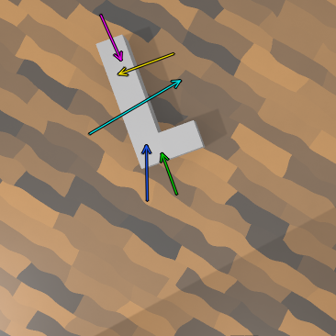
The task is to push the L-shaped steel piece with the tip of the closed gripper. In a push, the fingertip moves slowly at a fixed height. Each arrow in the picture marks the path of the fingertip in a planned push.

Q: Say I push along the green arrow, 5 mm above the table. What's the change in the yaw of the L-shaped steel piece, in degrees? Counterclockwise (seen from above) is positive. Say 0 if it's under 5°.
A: 0

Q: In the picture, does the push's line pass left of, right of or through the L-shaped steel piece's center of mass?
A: Through it

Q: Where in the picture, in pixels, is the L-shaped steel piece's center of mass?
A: [145, 111]

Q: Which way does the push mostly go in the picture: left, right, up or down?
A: up
